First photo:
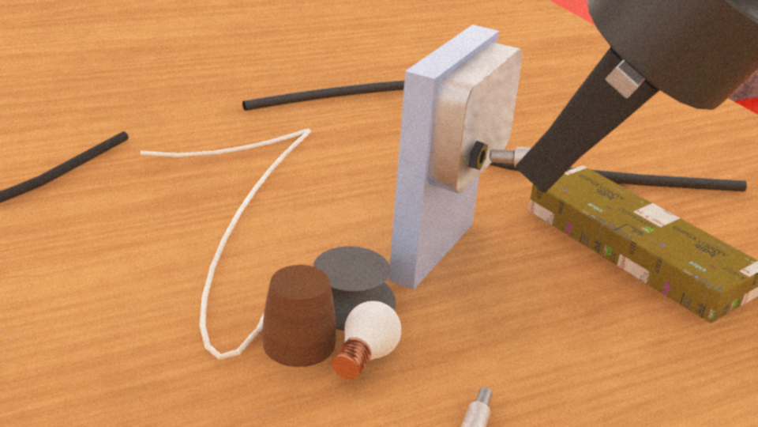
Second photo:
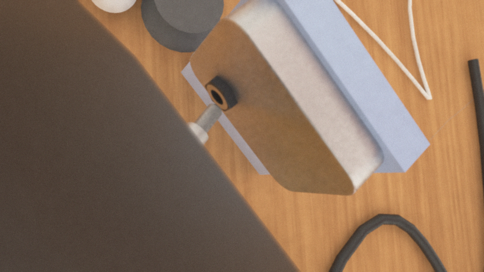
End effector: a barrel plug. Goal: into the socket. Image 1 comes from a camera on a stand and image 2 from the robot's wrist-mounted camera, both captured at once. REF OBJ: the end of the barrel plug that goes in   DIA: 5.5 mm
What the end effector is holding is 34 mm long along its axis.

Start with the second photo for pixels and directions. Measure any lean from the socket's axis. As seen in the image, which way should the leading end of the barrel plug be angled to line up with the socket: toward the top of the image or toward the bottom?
bottom

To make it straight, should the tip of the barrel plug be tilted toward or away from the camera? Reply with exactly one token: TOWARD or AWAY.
TOWARD

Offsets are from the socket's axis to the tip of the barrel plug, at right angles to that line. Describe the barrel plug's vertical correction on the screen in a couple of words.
Move it up
